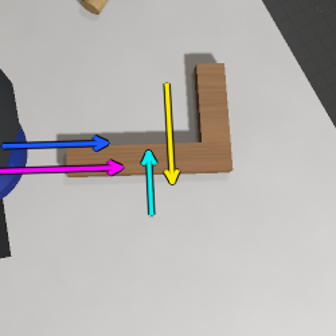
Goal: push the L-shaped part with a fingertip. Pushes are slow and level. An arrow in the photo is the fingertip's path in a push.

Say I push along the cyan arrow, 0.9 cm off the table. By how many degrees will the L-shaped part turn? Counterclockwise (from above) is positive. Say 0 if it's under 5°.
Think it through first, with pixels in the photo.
The push goes from (151, 213) to (148, 152).
In the photo, it goes mostly up.
The center of mass is at (170, 140).
The push's line passes left of the center of mass.
Pushing up, left of the center of mass, turns it clockwise.
Answer: -14
